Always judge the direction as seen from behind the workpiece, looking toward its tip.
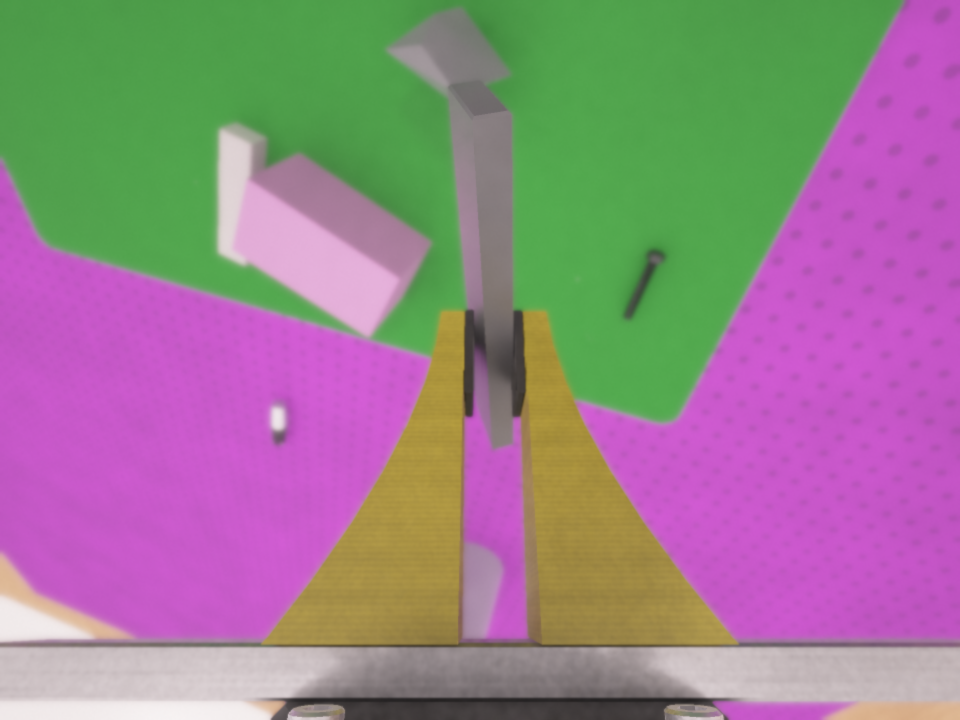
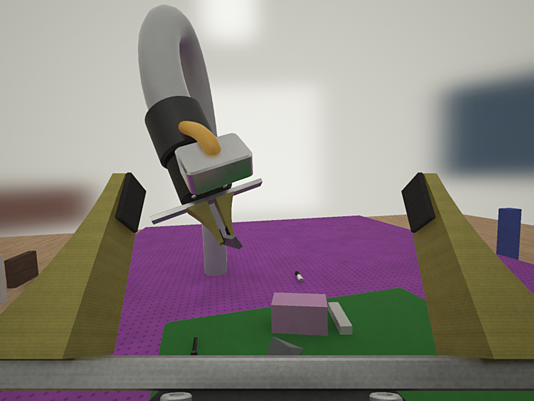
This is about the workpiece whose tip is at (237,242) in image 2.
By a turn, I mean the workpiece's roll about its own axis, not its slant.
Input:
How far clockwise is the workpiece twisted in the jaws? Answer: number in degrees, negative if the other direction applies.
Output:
16
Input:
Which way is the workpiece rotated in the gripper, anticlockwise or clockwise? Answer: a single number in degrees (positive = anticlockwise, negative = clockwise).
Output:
-16
